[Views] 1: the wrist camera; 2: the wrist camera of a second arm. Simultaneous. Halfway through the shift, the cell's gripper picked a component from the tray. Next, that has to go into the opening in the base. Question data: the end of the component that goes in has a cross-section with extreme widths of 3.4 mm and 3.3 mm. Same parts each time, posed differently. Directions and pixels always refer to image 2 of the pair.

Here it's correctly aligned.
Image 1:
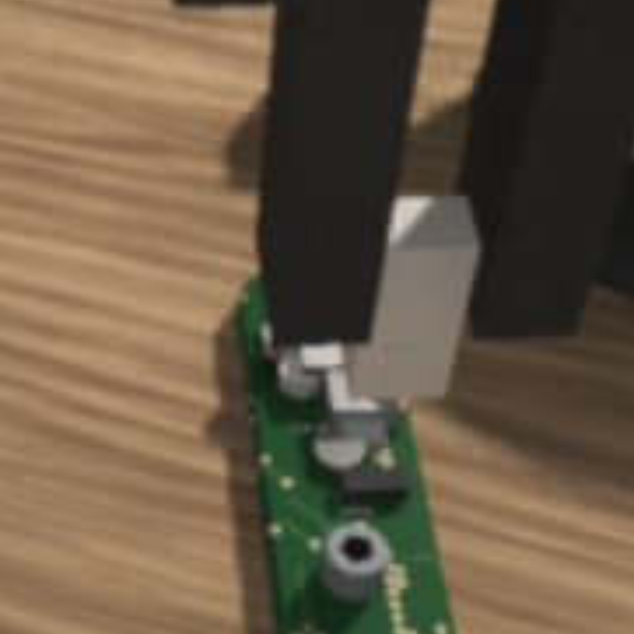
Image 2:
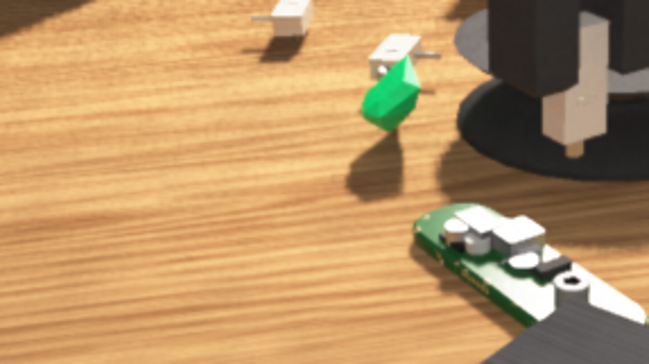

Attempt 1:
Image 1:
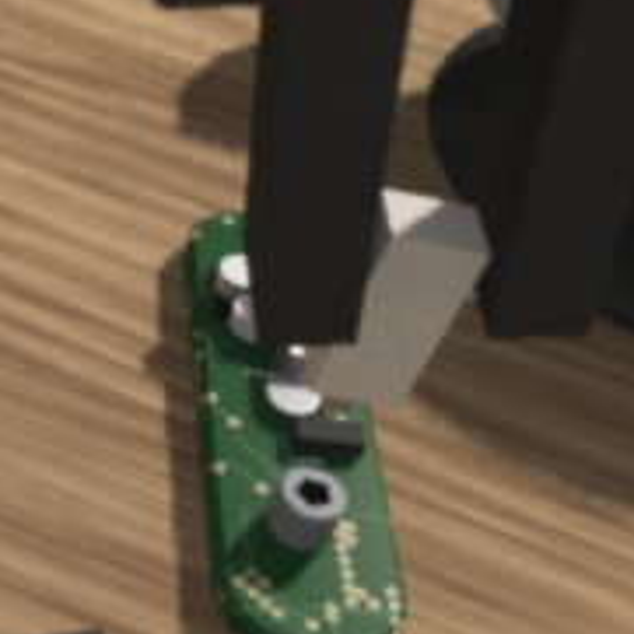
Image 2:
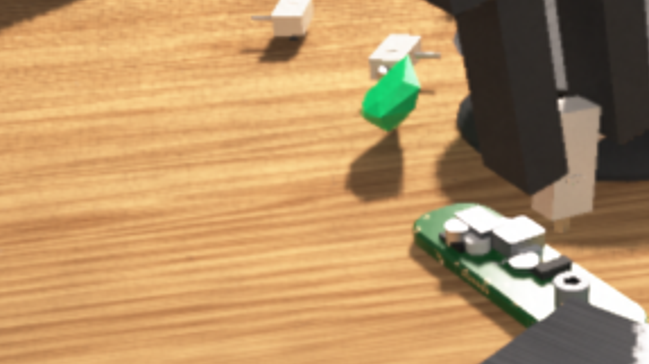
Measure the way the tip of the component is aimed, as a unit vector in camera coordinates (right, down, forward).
[-0.05, 0.90, 0.44]
